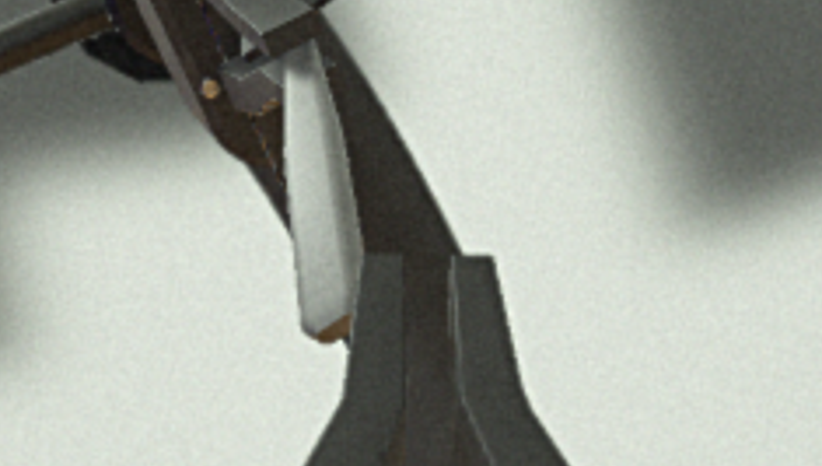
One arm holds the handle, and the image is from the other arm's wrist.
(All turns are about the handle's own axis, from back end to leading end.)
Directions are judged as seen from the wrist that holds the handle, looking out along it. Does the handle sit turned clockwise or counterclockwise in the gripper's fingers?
clockwise

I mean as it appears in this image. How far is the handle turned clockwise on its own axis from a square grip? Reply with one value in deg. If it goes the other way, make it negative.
-16.6

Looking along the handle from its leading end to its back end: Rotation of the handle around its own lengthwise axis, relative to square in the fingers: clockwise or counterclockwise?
counterclockwise
